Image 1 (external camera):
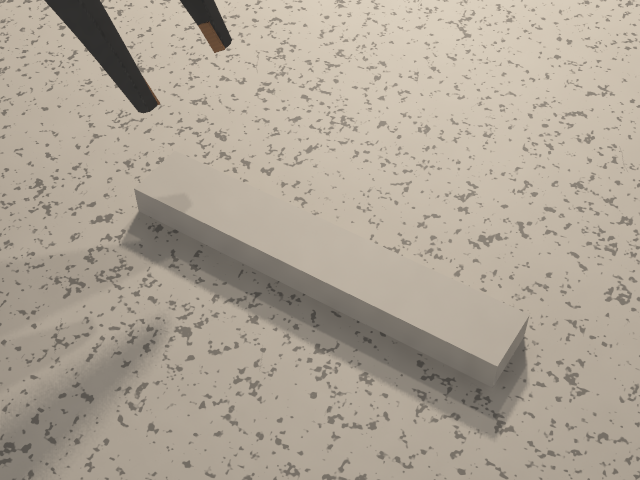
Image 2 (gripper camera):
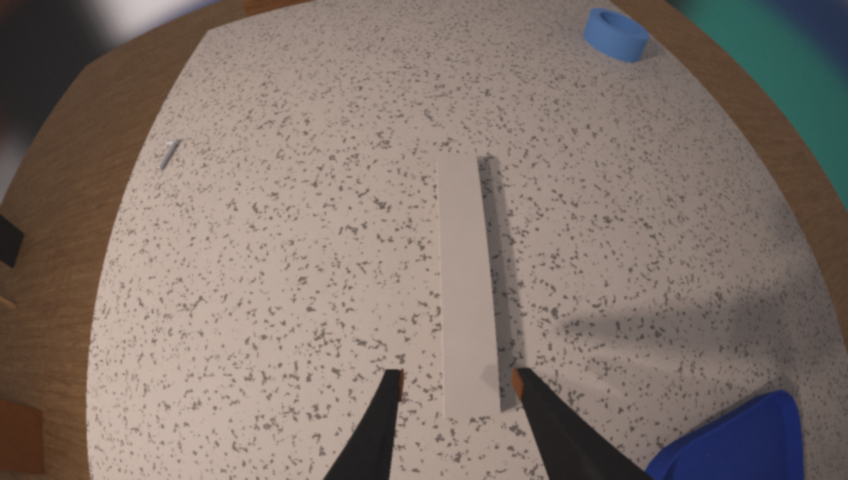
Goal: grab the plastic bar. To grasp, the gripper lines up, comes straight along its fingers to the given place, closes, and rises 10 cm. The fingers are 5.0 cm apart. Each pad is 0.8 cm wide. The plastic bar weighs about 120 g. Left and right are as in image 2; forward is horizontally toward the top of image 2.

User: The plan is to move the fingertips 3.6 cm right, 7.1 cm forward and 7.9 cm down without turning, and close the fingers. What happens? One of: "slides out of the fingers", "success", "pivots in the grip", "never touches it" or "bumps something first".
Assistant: bumps something first

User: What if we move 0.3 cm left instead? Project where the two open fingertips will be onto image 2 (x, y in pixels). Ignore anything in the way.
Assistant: (397, 376) and (506, 375)

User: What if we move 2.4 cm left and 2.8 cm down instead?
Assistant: (361, 380) and (455, 382)
